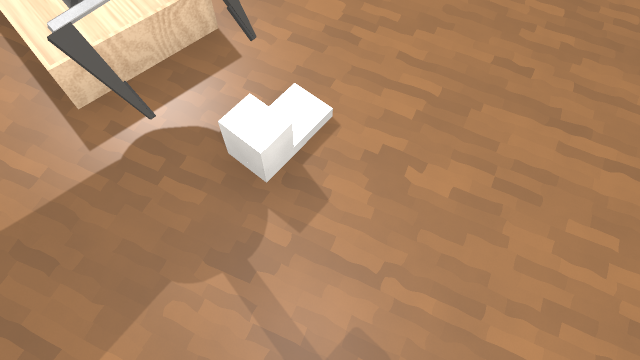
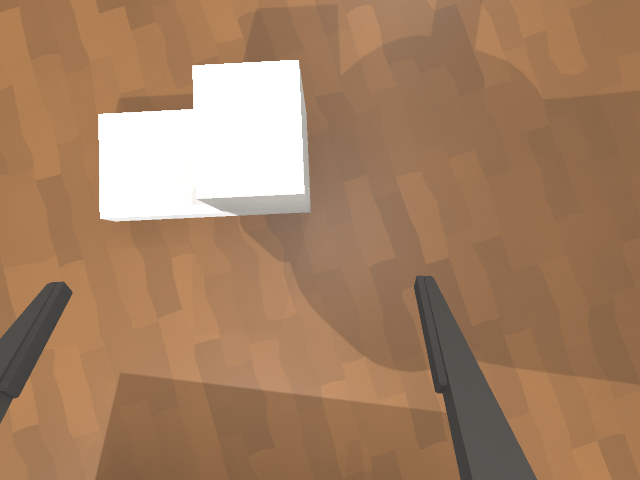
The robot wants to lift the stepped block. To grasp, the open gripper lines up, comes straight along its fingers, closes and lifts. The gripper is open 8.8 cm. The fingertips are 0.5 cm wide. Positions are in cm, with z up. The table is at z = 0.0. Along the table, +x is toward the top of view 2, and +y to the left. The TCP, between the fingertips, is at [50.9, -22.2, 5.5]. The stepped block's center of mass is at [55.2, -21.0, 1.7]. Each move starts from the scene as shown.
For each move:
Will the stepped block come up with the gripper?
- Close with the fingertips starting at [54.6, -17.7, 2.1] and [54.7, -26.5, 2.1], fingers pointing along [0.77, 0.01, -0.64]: Yes.
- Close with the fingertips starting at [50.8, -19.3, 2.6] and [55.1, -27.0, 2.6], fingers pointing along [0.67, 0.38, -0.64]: No.
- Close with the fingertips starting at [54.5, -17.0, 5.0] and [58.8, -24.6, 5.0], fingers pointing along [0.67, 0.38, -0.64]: No.
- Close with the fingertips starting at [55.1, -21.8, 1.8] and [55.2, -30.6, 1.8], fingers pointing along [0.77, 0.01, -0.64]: No.
